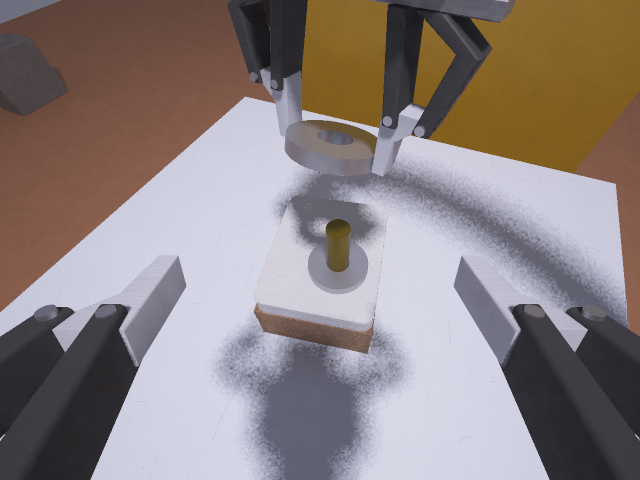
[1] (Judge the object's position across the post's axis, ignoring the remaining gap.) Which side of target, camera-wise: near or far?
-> Near.
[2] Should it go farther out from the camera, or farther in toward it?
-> Farther out from the camera, 5.9 mm.
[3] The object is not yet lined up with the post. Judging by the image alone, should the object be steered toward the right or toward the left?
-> Toward the right
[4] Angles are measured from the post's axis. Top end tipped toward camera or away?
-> away
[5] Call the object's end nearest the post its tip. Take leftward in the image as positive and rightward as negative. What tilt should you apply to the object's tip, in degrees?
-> -10°
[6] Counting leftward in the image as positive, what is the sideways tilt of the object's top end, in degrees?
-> -10°
